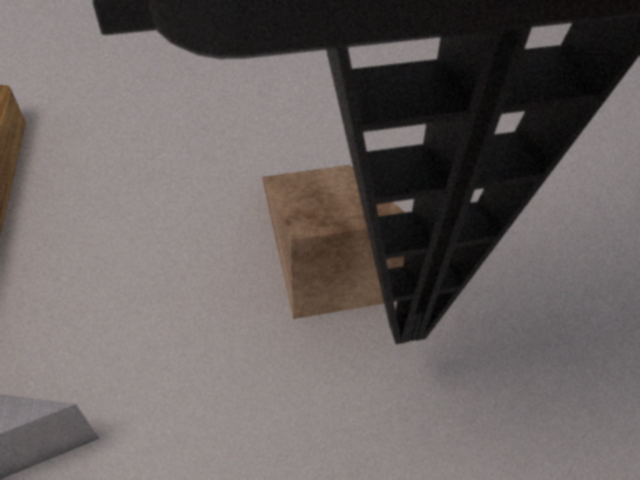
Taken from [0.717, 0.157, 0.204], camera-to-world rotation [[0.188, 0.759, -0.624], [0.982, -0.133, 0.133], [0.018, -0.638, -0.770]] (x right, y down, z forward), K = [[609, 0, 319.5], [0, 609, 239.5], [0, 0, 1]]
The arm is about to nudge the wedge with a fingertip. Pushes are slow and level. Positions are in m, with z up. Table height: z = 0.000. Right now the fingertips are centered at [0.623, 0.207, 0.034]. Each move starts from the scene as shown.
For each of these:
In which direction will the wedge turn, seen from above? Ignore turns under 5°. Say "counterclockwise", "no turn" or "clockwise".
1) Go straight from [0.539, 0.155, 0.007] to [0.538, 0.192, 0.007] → clockwise
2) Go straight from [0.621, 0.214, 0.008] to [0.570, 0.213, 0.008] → counterclockwise
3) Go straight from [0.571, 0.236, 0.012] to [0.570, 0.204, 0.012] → clockwise
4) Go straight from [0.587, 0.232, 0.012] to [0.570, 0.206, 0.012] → clockwise
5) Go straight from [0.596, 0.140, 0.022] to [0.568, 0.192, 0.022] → counterclockwise
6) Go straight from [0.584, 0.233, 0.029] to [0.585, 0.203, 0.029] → clockwise
